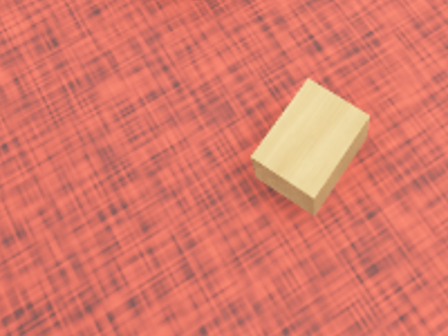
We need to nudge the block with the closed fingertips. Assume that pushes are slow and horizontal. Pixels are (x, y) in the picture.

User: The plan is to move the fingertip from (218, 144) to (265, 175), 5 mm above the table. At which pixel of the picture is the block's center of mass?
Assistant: (311, 147)

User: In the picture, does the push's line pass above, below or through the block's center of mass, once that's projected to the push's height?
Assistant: Below it

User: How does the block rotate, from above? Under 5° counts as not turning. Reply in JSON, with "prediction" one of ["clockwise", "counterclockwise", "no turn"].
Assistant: {"prediction": "counterclockwise"}
